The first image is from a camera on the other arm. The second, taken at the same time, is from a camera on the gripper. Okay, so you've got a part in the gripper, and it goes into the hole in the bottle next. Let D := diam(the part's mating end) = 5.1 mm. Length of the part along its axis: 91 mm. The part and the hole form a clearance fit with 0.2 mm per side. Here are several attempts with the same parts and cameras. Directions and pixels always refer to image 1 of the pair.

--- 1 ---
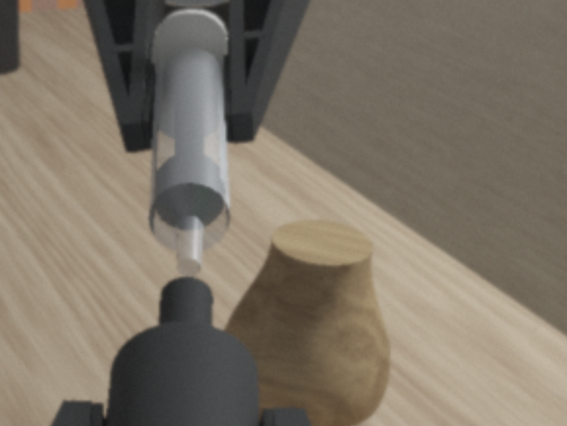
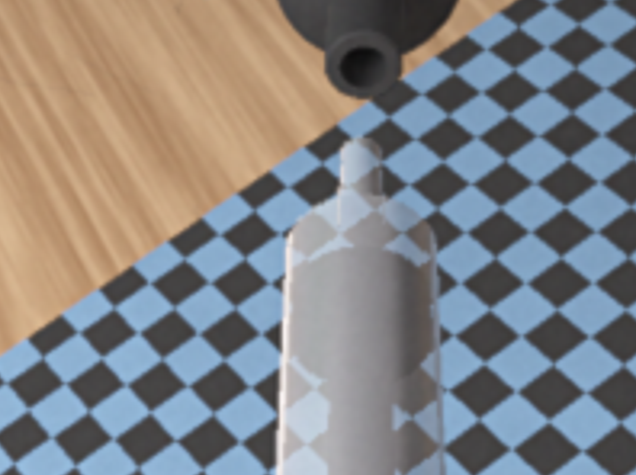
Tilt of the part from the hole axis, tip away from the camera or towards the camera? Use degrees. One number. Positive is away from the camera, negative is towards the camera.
-4.3
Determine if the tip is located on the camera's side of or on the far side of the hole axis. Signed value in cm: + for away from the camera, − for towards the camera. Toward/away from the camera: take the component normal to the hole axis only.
0.3
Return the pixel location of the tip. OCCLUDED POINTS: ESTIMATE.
[189, 267]
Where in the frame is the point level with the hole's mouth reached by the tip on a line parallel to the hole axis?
[187, 310]

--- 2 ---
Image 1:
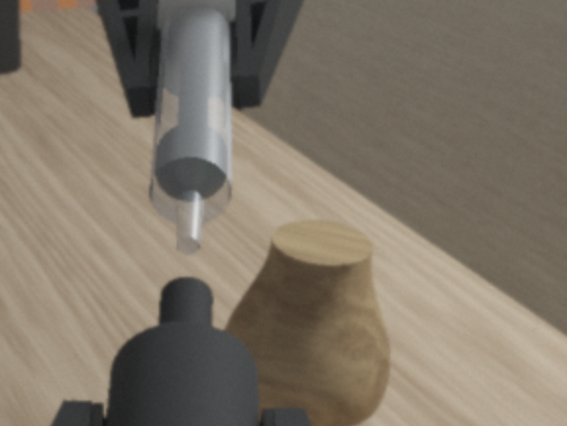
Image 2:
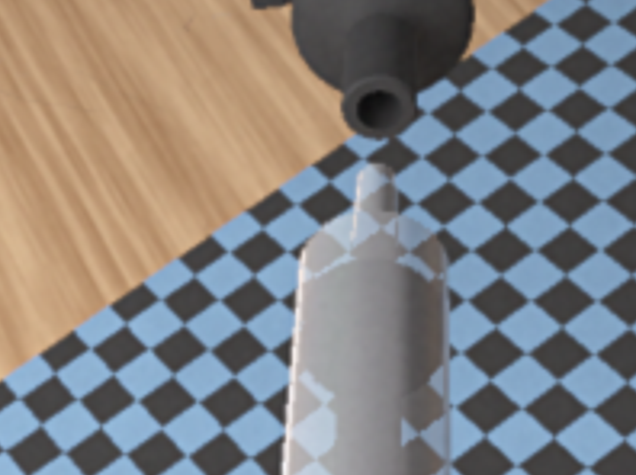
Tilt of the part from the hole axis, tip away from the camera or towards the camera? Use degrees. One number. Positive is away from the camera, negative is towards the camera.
0.0
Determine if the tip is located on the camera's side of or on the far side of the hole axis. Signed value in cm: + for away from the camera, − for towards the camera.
0.0
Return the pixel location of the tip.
[188, 245]
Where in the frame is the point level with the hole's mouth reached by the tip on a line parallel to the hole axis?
[186, 295]

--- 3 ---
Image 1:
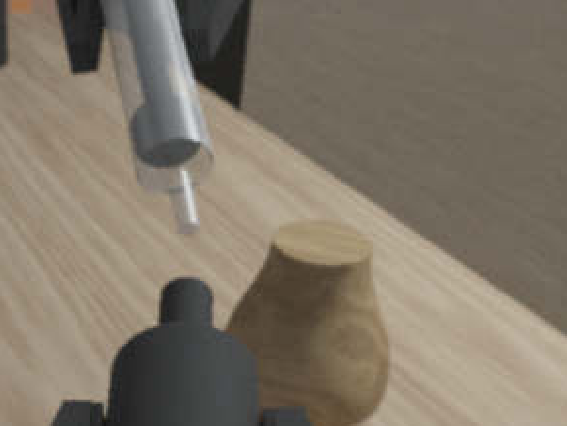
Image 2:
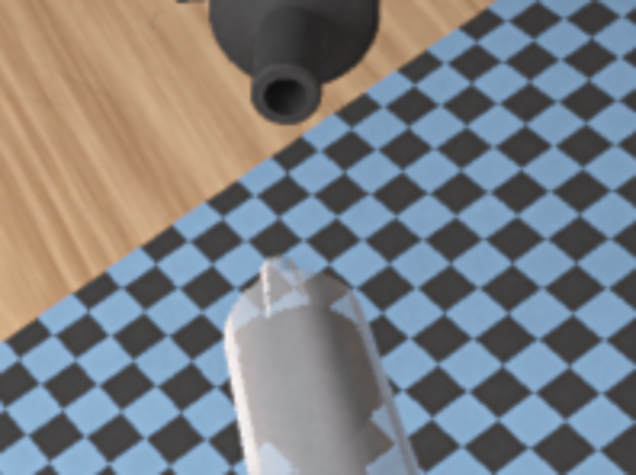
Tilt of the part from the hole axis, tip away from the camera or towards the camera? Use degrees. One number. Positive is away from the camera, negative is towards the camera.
12.6
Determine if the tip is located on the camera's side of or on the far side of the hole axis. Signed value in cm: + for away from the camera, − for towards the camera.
0.6
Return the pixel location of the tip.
[188, 229]
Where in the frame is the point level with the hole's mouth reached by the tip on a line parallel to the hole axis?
[185, 323]

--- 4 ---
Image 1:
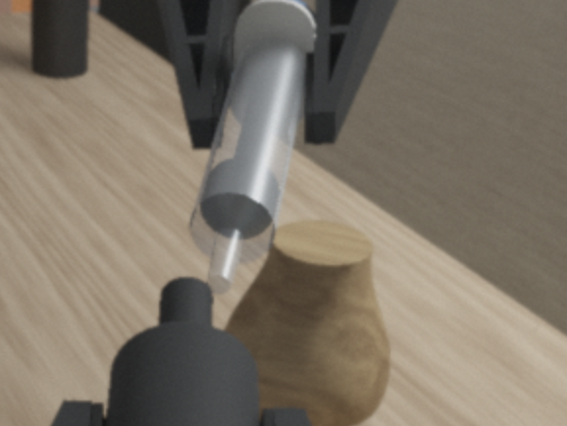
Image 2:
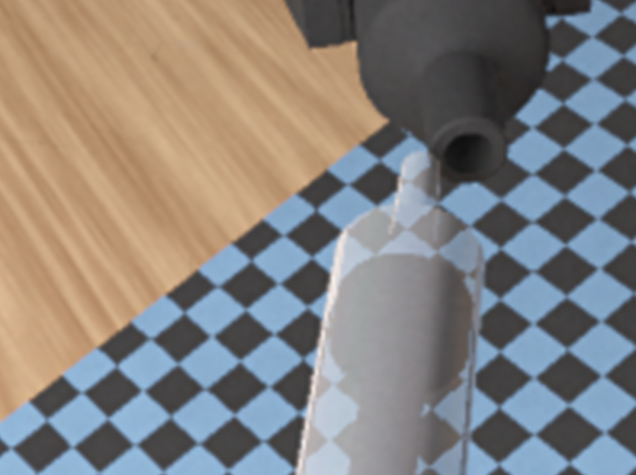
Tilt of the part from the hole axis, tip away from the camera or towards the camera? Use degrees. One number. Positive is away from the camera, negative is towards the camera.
-1.7
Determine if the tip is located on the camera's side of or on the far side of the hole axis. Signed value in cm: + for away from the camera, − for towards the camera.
0.0
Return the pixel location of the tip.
[218, 284]
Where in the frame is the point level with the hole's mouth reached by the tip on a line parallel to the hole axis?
[218, 293]

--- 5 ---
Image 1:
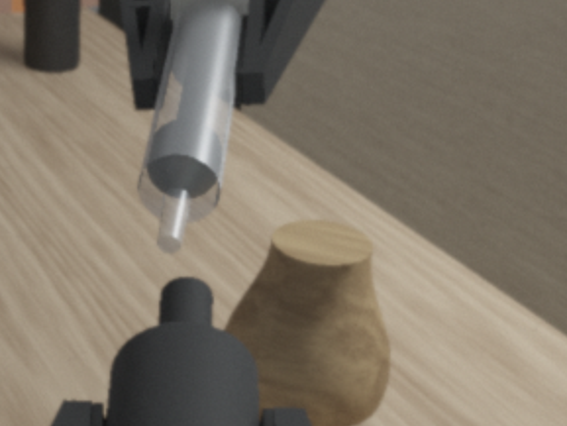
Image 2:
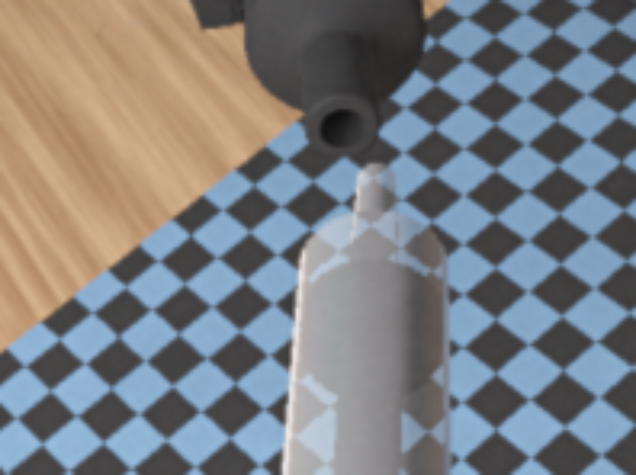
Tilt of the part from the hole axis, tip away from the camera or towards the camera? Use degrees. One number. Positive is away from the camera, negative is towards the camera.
1.1
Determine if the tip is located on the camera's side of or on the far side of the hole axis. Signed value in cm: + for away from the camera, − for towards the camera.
-0.1
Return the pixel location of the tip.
[168, 244]
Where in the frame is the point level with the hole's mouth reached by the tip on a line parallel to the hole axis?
[166, 289]
